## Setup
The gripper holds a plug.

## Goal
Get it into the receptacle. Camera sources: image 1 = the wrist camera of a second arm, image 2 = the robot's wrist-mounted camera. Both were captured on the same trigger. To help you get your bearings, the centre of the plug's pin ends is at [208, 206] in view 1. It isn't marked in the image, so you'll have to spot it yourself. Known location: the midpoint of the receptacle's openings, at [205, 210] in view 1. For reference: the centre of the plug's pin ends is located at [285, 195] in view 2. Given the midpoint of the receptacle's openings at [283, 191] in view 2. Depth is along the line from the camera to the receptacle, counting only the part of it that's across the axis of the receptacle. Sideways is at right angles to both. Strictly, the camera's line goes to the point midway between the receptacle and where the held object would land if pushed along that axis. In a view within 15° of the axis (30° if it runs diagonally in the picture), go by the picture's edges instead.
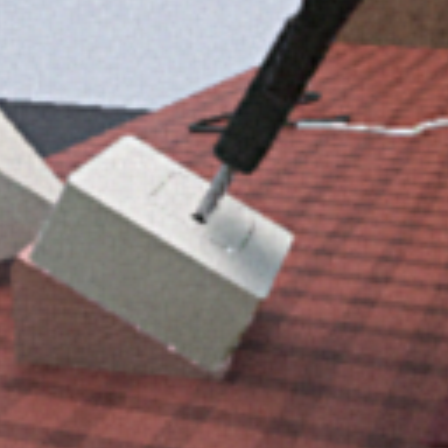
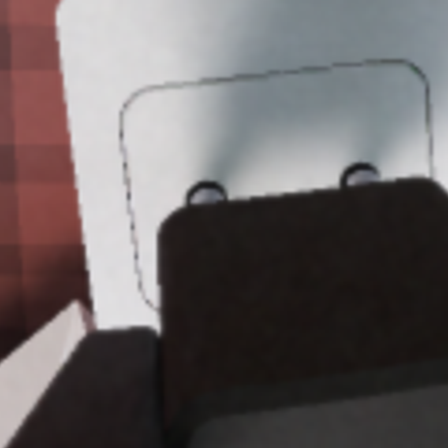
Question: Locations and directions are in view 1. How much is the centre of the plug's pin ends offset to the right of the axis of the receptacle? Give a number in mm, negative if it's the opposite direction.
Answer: +0.1
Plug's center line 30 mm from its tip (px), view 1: [258, 120]
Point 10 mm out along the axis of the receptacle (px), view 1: [221, 183]
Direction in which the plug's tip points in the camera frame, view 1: [-0.49, 0.79, 0.38]
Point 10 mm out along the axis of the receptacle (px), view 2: [294, 218]
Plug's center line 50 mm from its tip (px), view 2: [363, 383]
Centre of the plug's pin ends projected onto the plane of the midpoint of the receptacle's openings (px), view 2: [284, 191]
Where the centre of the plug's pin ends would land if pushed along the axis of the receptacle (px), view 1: [205, 210]
